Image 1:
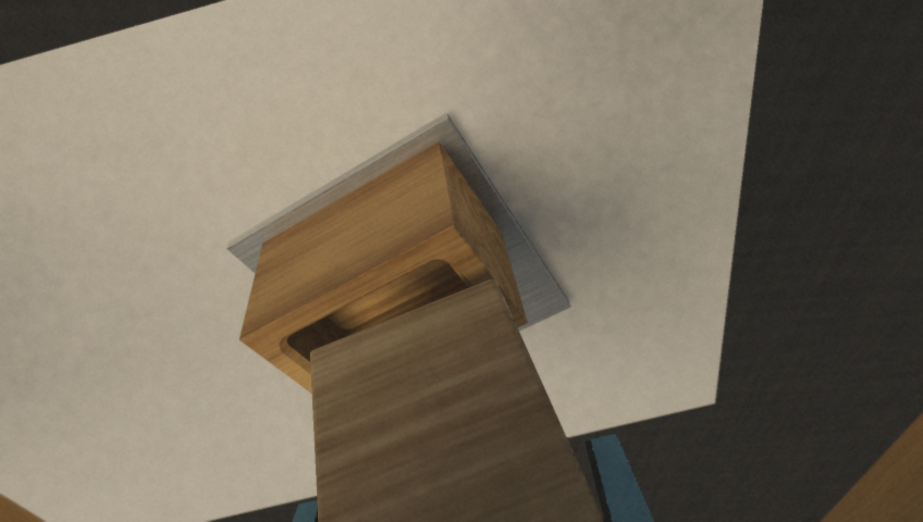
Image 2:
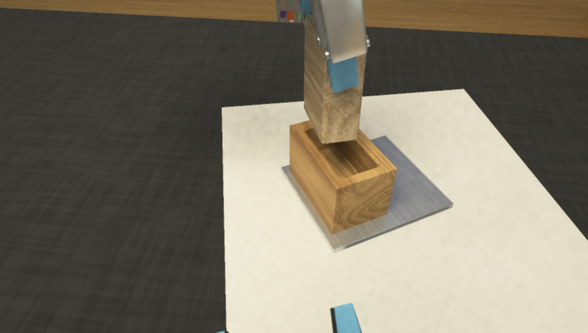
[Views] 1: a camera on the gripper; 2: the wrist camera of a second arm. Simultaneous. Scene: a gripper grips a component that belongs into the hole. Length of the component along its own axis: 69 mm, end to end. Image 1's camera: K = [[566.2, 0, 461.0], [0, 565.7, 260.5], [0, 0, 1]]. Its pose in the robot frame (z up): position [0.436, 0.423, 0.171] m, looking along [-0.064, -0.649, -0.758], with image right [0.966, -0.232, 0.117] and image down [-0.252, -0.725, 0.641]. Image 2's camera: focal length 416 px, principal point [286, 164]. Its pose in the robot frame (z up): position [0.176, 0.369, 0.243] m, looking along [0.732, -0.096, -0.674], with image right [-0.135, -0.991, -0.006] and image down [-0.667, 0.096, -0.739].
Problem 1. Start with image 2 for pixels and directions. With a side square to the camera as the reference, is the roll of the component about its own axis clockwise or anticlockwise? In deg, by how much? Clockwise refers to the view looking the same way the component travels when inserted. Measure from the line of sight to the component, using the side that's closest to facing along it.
Anticlockwise, 17°
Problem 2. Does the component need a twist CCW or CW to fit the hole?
It needs a 13° twist CCW.
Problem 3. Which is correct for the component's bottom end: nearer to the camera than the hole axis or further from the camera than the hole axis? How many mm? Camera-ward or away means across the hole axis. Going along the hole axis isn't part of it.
Further, 8.3 mm
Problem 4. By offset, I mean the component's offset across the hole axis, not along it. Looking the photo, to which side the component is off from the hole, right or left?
Left
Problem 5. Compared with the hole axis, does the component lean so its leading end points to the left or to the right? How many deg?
Right, 1°
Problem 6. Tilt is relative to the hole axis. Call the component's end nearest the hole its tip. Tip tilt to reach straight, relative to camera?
7° away from the camera.
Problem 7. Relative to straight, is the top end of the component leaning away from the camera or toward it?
It leans 7 degrees away from the camera.
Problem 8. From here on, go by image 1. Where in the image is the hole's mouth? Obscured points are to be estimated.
[387, 332]
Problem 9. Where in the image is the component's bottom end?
[417, 342]
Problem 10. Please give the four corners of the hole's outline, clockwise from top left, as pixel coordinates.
[280, 344], [443, 260], [492, 320], [341, 392]
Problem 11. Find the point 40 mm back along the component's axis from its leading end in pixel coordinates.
[449, 471]
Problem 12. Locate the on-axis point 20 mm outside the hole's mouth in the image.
[388, 385]
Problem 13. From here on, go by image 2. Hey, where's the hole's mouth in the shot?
[340, 145]
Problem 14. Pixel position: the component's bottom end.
[329, 122]
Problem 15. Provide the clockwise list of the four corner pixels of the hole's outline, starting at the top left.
[304, 128], [338, 118], [379, 164], [341, 176]
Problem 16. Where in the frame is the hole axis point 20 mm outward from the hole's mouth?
[342, 122]
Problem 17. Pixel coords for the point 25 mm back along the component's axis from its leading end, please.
[330, 90]
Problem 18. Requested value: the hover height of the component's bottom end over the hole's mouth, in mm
13.2 mm
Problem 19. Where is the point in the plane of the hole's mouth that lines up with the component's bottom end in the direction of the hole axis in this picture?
[328, 137]
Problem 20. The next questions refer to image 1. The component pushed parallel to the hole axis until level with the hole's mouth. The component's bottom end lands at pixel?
[414, 309]
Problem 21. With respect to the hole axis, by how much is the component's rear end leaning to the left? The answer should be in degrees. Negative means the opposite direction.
-7
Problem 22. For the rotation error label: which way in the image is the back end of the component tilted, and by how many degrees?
Right, 7°
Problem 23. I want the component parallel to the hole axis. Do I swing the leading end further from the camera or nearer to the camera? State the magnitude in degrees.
Nearer, 1°
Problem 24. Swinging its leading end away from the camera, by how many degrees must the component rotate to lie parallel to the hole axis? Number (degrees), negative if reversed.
-1
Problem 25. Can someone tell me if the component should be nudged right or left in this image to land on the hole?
It should be nudged left.
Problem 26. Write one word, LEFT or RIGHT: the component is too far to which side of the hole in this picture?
RIGHT
